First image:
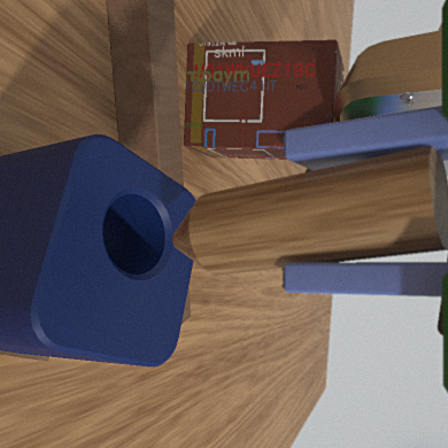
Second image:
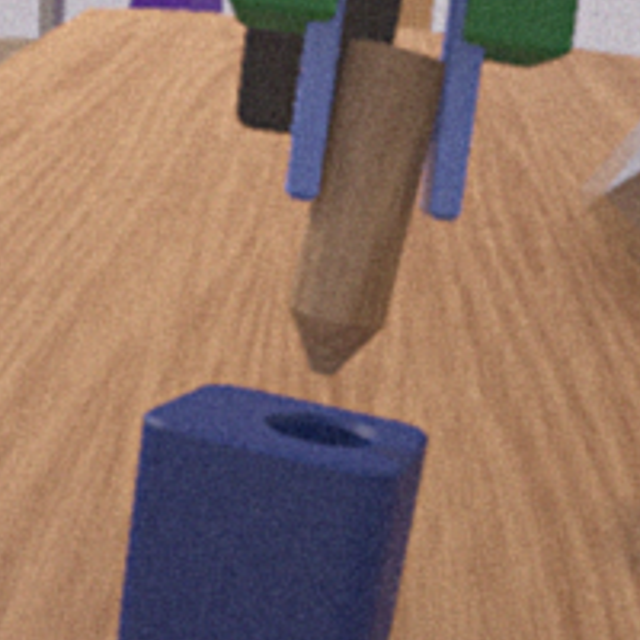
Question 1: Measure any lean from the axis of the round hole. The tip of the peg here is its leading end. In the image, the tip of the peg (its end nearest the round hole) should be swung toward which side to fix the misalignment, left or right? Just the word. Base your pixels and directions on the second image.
right
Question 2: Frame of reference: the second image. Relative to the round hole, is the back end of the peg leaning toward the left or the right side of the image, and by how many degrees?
Toward the right side, 4 degrees
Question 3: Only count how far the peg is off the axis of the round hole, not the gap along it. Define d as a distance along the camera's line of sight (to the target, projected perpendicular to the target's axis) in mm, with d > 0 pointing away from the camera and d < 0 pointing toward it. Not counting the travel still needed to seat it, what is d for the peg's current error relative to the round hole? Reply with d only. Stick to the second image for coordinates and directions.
-1.2
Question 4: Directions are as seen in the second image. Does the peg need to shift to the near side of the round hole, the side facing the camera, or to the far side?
far
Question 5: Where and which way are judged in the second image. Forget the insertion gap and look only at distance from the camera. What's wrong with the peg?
Too close to the camera.
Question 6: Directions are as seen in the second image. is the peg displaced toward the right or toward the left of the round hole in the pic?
toward the left
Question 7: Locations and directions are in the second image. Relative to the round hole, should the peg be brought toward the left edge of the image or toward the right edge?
It should be brought toward the right edge.
